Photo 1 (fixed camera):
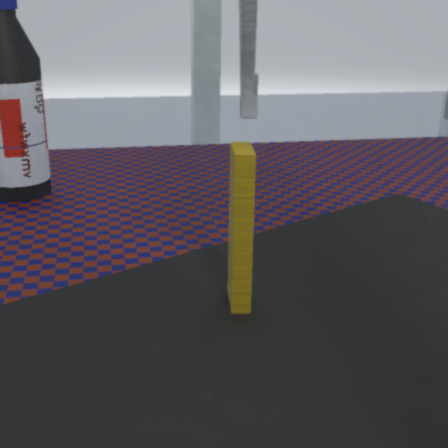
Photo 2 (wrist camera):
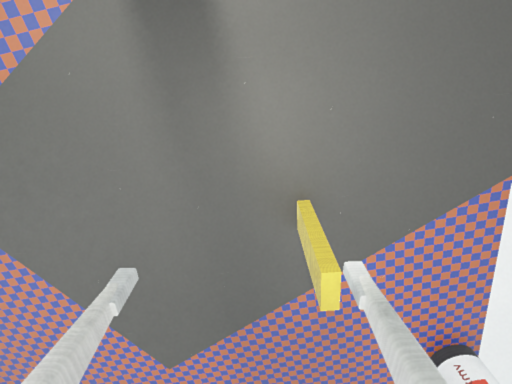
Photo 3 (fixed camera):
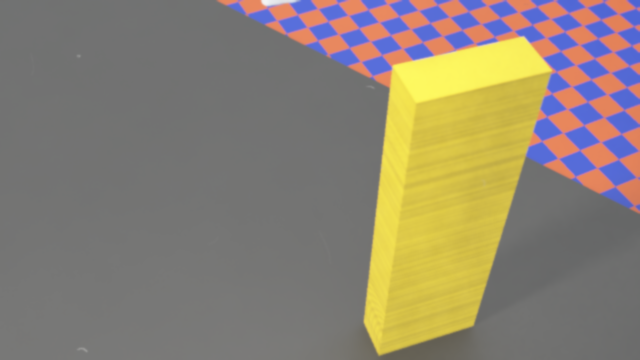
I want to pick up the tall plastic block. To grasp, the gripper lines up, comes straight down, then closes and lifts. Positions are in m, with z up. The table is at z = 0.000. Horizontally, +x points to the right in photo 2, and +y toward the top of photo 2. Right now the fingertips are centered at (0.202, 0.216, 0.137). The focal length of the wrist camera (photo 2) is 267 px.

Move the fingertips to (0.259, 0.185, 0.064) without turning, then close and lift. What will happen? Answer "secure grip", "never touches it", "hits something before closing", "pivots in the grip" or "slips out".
secure grip

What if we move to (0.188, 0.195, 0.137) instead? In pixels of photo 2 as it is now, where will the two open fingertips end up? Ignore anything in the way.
(118, 303) and (312, 298)

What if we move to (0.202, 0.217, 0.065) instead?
(175, 206) and (314, 202)
